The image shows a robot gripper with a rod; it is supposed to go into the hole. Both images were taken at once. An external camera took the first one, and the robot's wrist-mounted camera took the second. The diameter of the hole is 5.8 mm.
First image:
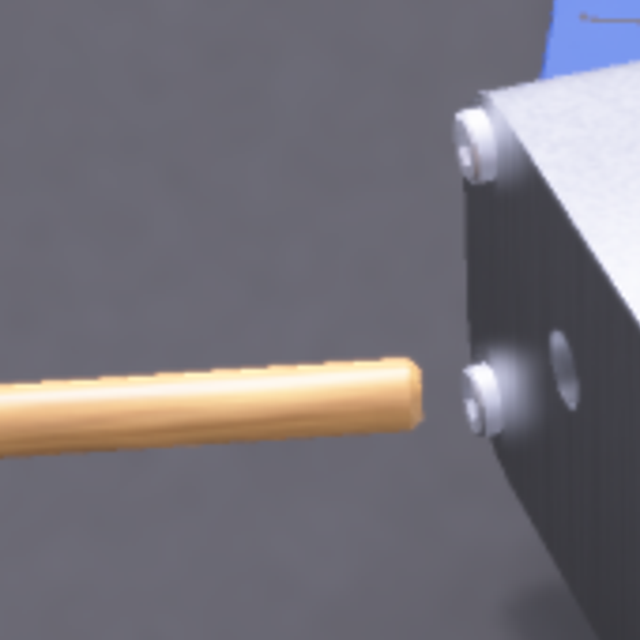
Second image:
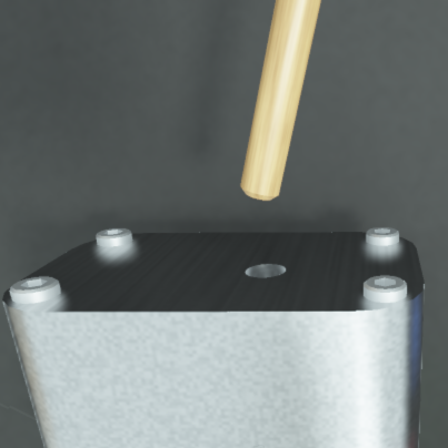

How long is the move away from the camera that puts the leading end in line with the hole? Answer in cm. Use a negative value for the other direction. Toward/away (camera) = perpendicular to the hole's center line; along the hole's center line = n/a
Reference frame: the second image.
+0.1
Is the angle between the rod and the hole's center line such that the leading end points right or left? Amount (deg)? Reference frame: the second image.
16 degrees left
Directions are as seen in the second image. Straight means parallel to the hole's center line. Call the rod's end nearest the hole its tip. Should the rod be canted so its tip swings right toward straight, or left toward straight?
Right
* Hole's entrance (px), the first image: (564,368)
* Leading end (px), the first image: (421,394)
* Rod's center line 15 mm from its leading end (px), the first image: (217,407)
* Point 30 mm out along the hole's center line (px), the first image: (174,456)
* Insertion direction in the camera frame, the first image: [0.95, -0.17, 0.26]
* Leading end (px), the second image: (258,195)
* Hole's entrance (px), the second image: (265,270)
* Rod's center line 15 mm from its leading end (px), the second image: (281,83)
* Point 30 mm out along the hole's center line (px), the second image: (246,46)
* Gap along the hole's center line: 1.1 cm
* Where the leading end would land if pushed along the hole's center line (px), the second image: (264,272)
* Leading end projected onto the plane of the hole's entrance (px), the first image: (564,362)
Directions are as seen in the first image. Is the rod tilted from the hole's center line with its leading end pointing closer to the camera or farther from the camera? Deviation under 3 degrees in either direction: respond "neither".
Closer
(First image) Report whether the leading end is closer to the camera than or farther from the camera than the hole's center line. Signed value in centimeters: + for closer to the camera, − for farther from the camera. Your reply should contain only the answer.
0.0
